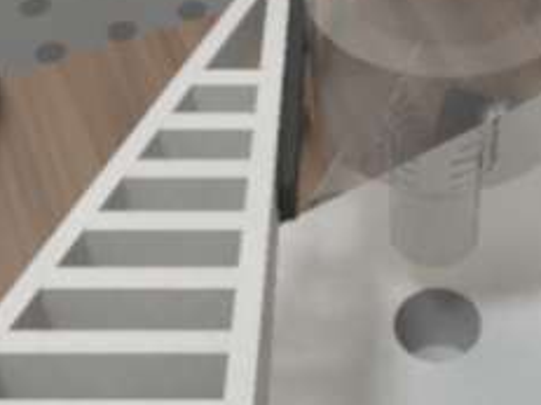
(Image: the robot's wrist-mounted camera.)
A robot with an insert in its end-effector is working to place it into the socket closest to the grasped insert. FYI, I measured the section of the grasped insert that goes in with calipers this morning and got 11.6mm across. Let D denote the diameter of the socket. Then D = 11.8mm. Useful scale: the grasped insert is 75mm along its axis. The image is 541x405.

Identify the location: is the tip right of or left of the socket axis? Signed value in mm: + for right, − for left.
0
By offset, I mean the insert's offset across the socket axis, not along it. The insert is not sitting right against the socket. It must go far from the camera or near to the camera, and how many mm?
Near to the camera, by 6 mm.
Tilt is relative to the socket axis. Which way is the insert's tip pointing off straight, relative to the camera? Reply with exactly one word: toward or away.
toward
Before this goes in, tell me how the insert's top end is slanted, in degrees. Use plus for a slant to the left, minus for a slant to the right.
-2°
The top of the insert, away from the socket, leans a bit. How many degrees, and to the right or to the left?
2° to the right
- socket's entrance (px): [437, 324]
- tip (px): [433, 236]
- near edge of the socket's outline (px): [438, 362]
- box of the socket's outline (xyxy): [393, 287, 481, 362]
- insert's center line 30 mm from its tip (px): [439, 60]
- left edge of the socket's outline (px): [393, 324]
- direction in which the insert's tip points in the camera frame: [0.00, 0.81, 0.58]
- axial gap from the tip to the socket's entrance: 11 mm
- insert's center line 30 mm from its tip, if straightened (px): [430, 79]
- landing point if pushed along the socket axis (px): [434, 287]
